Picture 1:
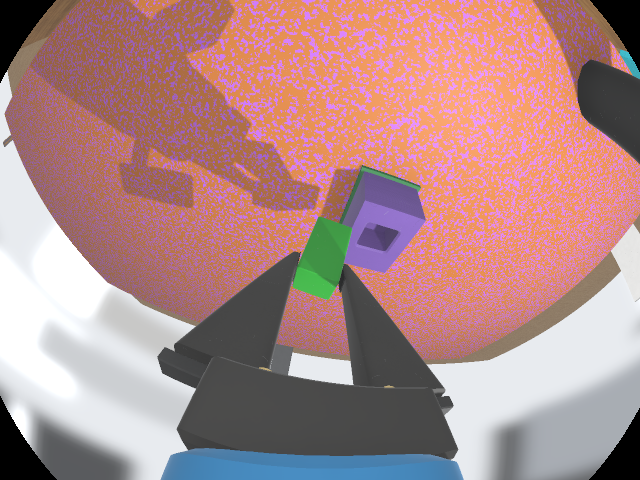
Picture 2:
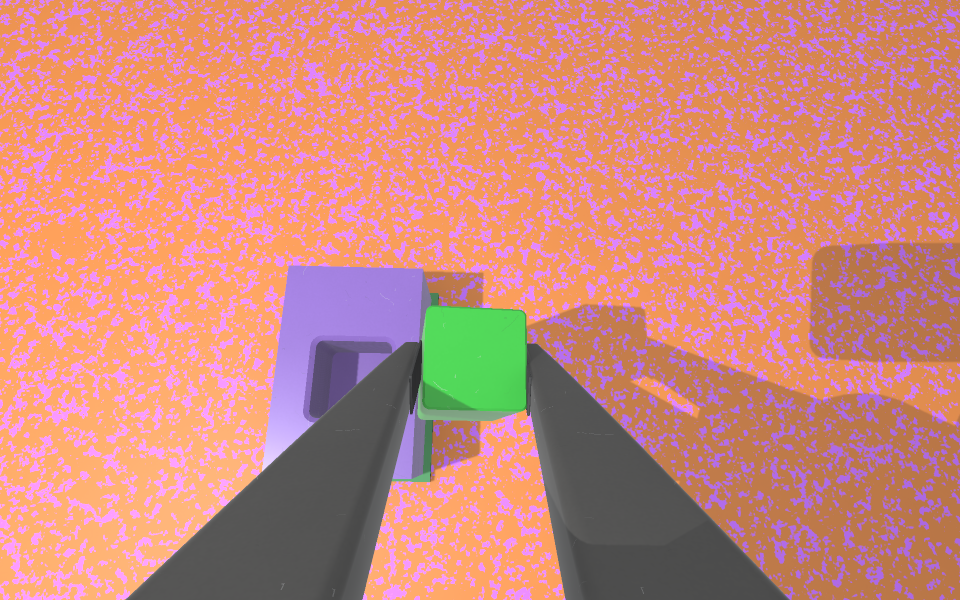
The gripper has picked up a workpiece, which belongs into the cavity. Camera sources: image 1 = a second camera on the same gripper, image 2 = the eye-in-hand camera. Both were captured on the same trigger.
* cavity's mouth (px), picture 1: [377, 239]
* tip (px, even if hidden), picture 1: [331, 233]
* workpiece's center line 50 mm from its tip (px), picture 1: [314, 282]
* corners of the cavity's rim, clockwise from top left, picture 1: [367, 223], [399, 232], [385, 253], [355, 245]
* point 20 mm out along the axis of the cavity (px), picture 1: [377, 256]
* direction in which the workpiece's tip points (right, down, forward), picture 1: [0.26, -0.70, 0.67]
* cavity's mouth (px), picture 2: [350, 378]
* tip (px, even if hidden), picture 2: [458, 380]
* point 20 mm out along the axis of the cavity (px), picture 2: [337, 371]
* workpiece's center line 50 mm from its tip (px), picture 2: [475, 358]
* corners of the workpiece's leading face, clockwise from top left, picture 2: [422, 342], [495, 345], [494, 419], [419, 418]
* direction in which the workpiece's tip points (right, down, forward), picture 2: [-0.14, 0.27, 0.95]
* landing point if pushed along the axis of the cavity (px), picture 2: [458, 383]
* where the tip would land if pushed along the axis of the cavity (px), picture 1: [332, 226]
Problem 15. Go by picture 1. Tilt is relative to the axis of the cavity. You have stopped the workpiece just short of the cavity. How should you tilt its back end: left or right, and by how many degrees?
Right, 7°
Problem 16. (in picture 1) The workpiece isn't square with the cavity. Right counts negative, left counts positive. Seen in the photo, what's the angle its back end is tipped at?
7°
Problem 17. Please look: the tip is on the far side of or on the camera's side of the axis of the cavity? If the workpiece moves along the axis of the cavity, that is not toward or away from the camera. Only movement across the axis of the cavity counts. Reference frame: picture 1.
camera's side
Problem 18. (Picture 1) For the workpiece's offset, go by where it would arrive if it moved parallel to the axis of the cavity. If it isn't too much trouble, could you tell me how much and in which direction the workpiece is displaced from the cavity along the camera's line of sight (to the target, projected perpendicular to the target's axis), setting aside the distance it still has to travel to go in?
14 mm toward the camera
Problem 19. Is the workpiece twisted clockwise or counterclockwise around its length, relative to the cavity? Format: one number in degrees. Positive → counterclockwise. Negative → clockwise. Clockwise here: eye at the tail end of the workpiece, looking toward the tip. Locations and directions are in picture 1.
1
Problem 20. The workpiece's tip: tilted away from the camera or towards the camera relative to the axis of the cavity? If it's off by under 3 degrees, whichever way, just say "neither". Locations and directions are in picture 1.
neither
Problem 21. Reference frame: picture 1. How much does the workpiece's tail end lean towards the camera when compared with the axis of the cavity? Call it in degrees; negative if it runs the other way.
2
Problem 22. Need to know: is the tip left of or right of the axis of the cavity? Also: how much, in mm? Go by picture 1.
left, 40 mm
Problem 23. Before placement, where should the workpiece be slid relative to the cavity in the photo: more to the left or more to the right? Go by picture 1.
It should be slid more to the right.
